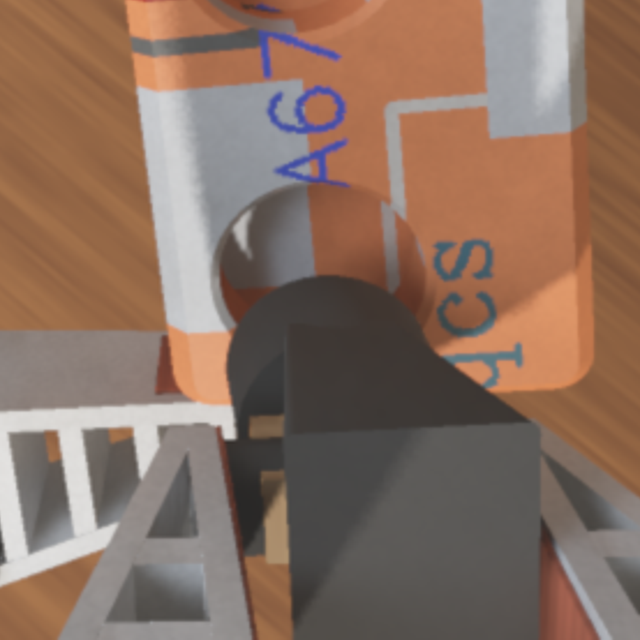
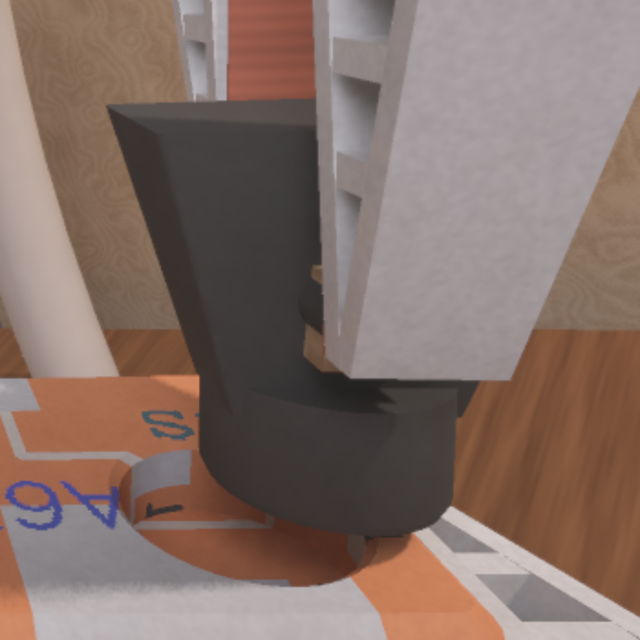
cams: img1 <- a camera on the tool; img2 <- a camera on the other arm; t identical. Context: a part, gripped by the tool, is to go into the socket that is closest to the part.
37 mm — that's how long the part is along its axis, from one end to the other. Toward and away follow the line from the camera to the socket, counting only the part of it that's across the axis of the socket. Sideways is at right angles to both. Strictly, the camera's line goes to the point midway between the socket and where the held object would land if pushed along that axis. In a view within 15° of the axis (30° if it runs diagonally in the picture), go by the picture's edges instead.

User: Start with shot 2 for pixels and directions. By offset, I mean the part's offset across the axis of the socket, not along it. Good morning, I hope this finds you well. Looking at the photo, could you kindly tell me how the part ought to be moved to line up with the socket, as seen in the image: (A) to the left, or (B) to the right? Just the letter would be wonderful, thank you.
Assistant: A
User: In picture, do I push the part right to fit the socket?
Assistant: No
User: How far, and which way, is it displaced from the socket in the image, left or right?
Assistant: 7.1 mm right
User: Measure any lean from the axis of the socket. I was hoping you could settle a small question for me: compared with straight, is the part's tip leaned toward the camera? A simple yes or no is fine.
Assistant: Yes
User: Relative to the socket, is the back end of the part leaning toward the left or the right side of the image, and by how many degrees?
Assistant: Toward the left side, 1.9 degrees
